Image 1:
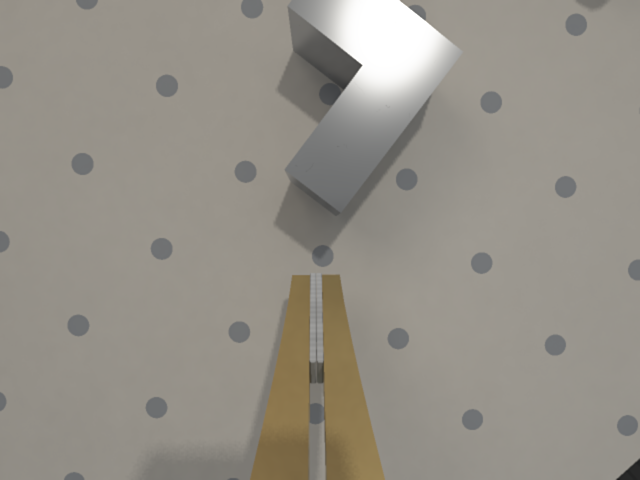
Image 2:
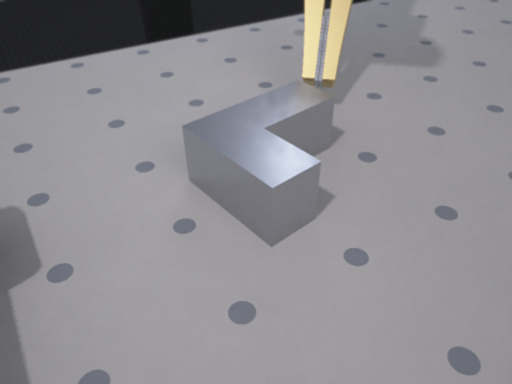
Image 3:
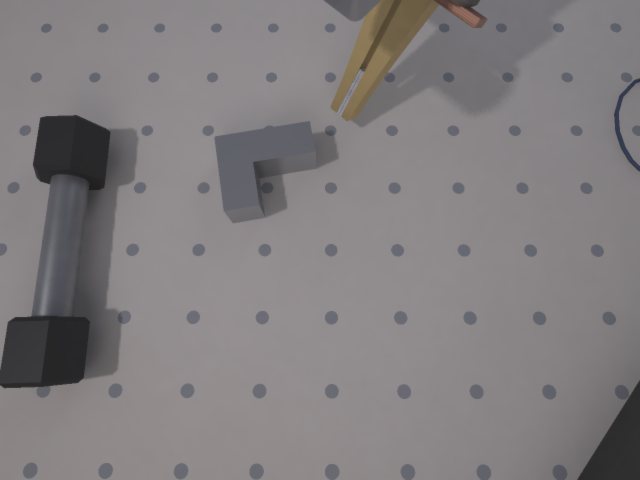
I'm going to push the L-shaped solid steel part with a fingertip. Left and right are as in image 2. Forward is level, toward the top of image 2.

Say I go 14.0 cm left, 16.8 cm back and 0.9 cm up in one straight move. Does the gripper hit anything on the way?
Yes.
